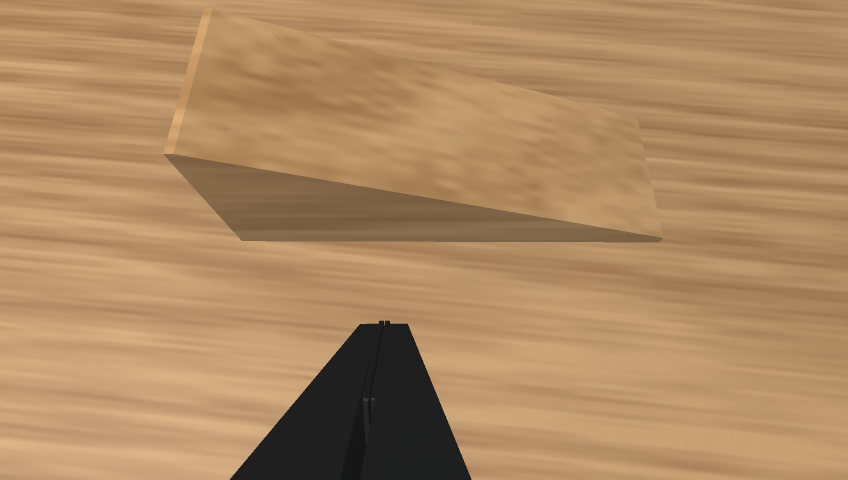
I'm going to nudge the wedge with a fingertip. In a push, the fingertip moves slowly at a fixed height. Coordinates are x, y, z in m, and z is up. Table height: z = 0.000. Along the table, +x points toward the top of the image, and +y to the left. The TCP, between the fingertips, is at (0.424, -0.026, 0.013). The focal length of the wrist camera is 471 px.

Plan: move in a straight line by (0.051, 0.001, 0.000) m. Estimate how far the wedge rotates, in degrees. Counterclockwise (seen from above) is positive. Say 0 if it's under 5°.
0
